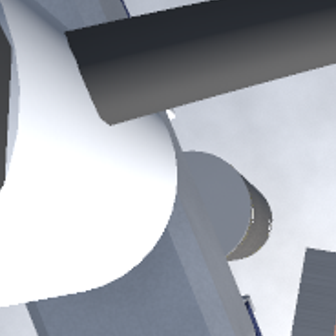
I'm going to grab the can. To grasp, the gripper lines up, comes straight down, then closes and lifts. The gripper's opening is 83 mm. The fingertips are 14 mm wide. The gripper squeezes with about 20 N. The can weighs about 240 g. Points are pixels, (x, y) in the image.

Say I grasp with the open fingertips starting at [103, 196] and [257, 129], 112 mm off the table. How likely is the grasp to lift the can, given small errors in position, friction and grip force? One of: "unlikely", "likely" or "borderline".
borderline
